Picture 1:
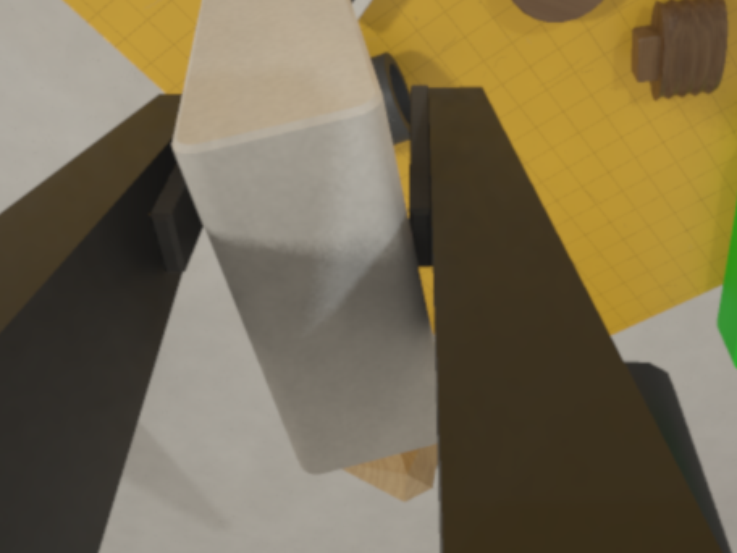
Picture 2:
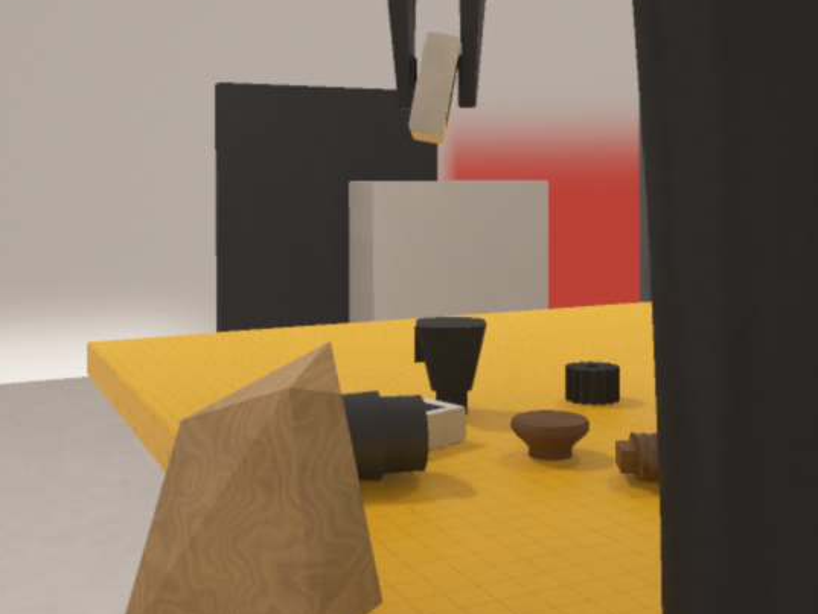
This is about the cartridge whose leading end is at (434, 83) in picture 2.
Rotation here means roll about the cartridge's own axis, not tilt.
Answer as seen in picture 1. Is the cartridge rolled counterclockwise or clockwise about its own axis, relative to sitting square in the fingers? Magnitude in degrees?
counterclockwise, 11°
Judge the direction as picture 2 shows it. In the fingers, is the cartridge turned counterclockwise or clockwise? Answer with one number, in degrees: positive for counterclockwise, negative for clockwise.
-11
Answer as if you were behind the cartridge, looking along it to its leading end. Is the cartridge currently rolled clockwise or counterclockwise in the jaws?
counterclockwise
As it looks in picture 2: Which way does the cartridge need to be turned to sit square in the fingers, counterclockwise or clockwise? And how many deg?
counterclockwise, 11°
